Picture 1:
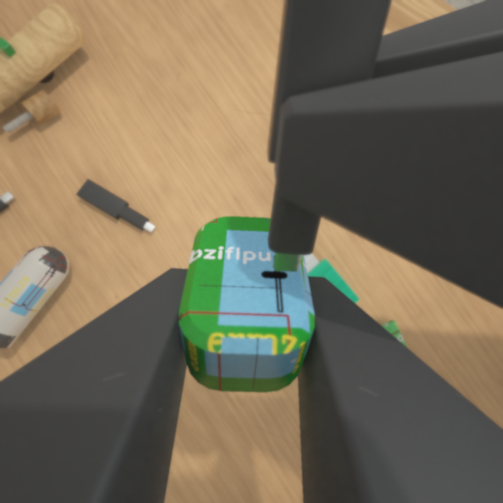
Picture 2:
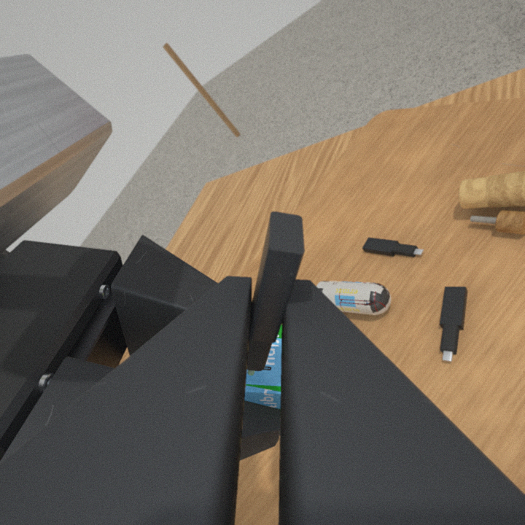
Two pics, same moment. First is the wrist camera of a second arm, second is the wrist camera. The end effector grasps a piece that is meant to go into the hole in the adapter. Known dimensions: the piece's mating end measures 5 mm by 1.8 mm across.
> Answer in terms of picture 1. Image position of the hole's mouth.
(274, 274)
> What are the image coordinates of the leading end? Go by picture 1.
(285, 268)
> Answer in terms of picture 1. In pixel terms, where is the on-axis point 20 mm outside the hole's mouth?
(287, 185)
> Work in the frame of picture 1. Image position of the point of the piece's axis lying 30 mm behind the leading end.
(317, 98)
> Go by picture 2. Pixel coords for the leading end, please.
(251, 367)
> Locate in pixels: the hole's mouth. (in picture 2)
(251, 365)
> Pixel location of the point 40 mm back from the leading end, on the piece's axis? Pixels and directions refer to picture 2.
(278, 262)
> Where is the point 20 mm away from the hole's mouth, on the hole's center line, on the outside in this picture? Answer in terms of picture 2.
(252, 319)
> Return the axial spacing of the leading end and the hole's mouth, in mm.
1.9 mm
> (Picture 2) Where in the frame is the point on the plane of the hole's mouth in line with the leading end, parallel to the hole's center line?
(251, 371)
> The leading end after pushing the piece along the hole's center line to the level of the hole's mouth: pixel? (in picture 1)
(284, 275)
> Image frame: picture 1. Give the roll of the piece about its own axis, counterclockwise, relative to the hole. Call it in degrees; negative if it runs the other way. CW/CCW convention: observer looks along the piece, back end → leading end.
0
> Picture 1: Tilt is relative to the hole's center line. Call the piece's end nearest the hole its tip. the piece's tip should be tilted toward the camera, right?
no
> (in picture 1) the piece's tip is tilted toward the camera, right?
yes
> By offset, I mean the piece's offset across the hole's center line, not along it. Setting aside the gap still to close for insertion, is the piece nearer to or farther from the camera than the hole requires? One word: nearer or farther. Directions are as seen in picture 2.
nearer
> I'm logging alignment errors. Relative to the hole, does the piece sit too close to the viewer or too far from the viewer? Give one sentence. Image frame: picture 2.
It sits too close to the viewer.
